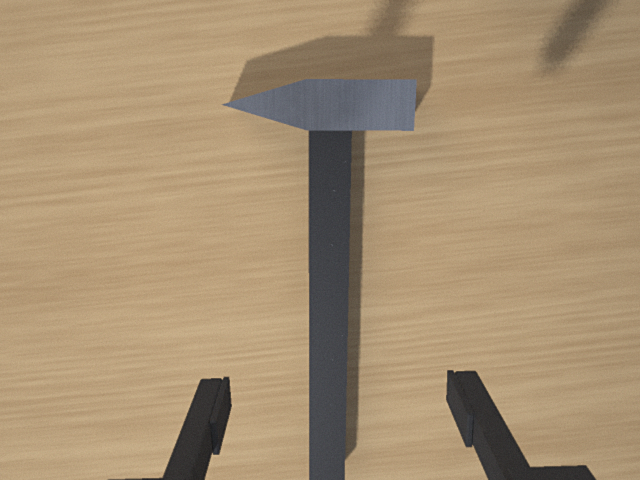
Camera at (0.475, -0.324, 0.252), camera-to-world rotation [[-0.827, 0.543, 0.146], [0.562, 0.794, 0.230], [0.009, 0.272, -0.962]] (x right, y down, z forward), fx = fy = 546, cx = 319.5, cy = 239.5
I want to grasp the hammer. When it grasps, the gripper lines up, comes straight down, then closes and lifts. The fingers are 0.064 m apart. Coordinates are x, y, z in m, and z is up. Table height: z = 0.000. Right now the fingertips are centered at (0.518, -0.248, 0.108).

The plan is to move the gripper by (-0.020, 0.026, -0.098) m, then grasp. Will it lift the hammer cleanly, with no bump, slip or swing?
No.
